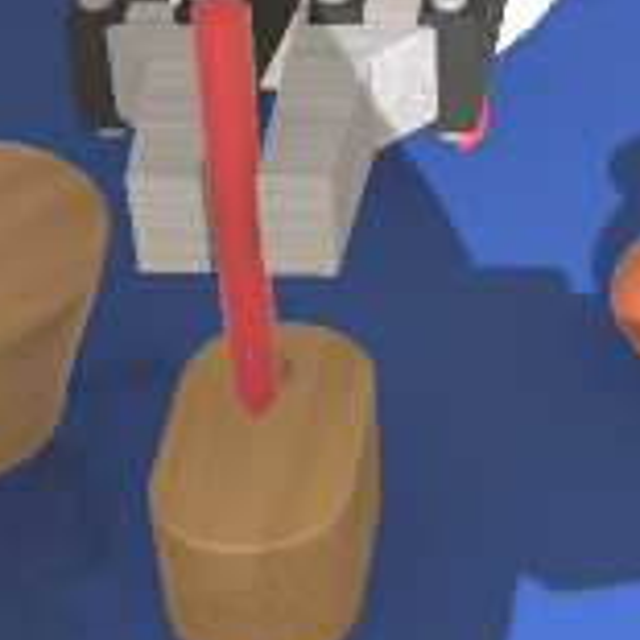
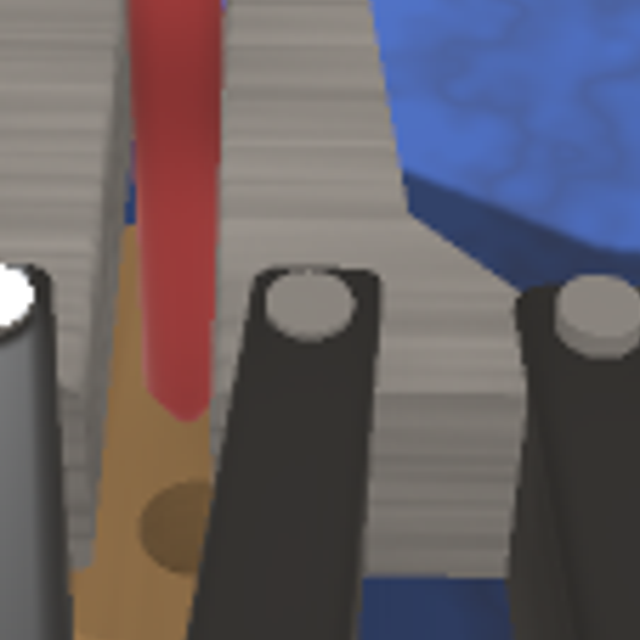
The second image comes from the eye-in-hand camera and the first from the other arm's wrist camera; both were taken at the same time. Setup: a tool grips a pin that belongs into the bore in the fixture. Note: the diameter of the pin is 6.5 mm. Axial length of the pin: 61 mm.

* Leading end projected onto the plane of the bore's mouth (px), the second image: (187, 424)
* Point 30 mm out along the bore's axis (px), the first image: (241, 189)
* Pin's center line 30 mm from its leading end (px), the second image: (178, 107)
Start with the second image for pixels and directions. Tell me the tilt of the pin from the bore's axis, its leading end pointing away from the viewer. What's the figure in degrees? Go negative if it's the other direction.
-1
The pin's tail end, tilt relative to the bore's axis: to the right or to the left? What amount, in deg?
Left, 1°
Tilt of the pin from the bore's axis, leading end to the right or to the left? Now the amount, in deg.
Right, 1°
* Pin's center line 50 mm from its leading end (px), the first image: (226, 92)
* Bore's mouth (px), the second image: (198, 527)
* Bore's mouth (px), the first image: (260, 370)
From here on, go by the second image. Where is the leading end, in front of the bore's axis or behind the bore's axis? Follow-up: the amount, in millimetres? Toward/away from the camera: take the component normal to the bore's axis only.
Behind, 10 mm
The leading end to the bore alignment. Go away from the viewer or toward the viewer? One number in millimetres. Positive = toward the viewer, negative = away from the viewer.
10
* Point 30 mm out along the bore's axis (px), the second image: (194, 226)
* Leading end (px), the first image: (258, 410)
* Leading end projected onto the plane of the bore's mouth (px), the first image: (259, 419)
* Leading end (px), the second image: (187, 411)
